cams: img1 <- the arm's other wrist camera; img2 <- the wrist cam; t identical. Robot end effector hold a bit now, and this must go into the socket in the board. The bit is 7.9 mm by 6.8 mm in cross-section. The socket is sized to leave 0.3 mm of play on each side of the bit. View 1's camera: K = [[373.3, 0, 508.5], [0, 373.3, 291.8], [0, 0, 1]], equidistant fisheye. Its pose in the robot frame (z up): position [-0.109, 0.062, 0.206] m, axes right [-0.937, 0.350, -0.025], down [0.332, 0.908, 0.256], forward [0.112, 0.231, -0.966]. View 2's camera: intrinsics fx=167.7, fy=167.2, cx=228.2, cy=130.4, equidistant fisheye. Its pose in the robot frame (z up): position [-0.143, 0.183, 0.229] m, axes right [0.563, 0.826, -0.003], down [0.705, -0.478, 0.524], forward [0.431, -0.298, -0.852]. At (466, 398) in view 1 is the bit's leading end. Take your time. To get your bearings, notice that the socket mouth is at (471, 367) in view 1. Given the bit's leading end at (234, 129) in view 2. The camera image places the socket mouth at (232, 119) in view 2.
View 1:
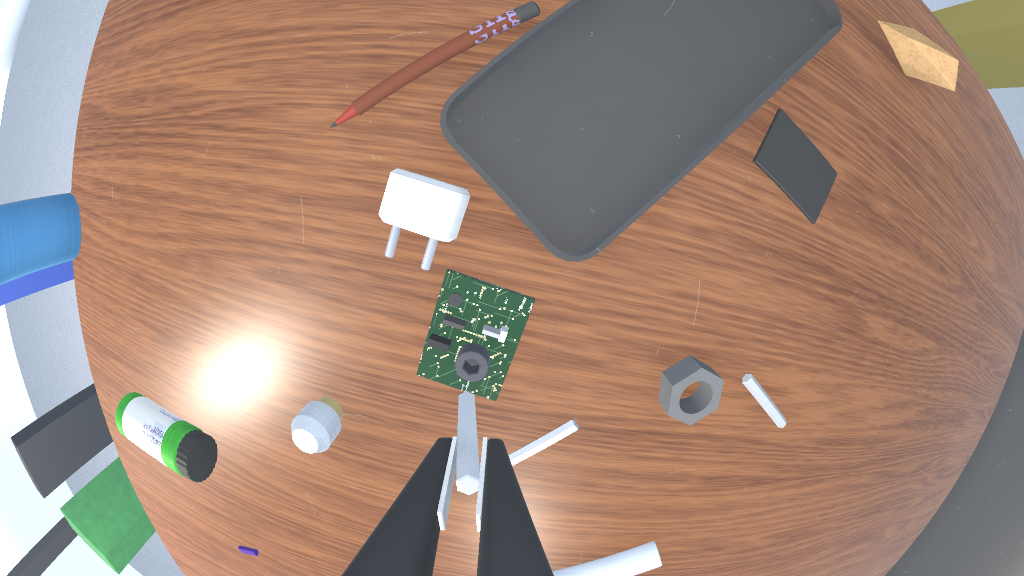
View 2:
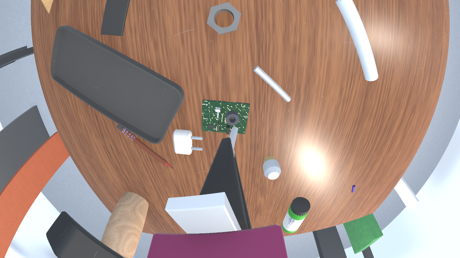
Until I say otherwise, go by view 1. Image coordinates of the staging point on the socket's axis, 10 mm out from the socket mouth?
(468, 376)
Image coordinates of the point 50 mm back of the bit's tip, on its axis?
(468, 463)
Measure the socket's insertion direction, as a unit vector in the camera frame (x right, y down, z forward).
[0.02, -0.26, 0.97]
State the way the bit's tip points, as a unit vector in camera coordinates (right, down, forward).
[-0.11, -0.14, 0.98]
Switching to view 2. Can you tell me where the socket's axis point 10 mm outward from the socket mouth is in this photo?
(232, 123)
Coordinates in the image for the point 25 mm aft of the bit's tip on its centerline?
(231, 140)
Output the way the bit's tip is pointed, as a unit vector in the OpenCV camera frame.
[0.15, -0.43, 0.89]
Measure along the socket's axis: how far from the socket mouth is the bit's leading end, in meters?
0.0256 m
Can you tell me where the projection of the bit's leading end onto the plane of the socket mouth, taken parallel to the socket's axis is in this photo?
(234, 118)
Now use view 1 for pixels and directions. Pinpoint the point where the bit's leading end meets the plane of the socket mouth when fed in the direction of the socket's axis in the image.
(473, 372)
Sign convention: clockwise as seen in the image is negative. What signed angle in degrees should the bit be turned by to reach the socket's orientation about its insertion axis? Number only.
-19
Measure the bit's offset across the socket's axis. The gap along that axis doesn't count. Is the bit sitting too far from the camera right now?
Yes
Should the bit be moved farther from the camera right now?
No
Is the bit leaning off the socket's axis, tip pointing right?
no
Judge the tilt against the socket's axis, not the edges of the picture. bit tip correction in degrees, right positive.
6
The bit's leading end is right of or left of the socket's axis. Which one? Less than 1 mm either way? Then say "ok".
right
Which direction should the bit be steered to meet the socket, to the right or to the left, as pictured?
It should be steered to the left.
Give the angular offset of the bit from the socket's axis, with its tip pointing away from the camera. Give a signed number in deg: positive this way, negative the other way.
+8
